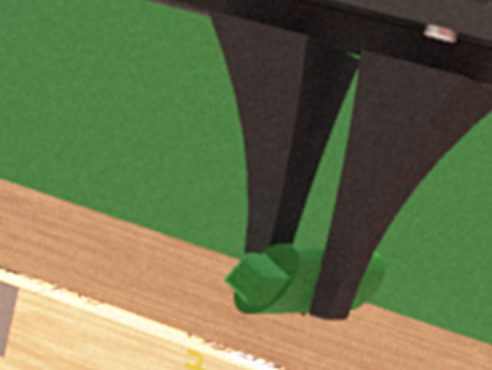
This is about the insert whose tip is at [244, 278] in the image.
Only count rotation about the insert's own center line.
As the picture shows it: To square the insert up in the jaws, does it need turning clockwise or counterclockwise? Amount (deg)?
counterclockwise, 27.0 degrees
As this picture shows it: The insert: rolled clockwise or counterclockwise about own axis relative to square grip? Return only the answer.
clockwise
